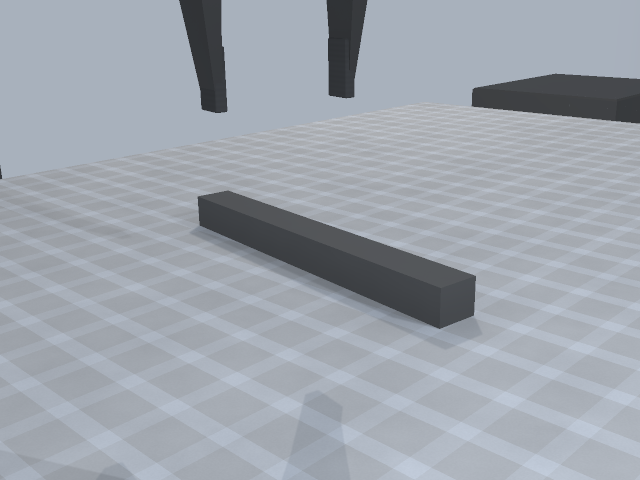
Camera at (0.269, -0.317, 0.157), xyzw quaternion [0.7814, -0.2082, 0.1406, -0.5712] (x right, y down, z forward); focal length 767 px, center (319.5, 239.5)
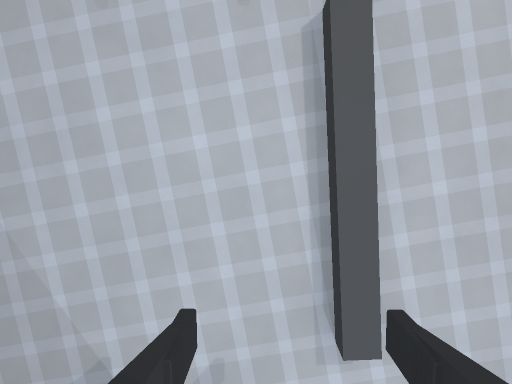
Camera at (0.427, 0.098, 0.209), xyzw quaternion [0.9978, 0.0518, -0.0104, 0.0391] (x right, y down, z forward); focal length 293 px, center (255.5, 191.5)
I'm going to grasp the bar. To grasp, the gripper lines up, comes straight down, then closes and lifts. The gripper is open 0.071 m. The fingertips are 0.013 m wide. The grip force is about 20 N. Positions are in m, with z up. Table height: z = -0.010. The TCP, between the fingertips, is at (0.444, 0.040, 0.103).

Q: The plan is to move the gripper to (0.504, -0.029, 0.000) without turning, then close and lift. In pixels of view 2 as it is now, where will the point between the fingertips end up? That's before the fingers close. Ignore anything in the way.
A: (347, 351)

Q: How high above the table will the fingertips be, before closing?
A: 0.010 m

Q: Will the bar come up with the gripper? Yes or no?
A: Yes

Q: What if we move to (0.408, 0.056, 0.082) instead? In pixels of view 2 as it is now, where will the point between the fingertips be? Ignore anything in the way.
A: (210, 259)

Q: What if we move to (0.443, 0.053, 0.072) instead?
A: (286, 267)

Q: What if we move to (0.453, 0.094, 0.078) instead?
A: (320, 185)

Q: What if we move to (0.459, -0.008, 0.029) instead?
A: (294, 339)

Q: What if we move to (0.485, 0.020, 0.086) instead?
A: (375, 361)

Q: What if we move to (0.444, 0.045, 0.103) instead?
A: (292, 315)

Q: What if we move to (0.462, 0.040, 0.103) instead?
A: (337, 334)

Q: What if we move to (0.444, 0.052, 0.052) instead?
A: (284, 257)
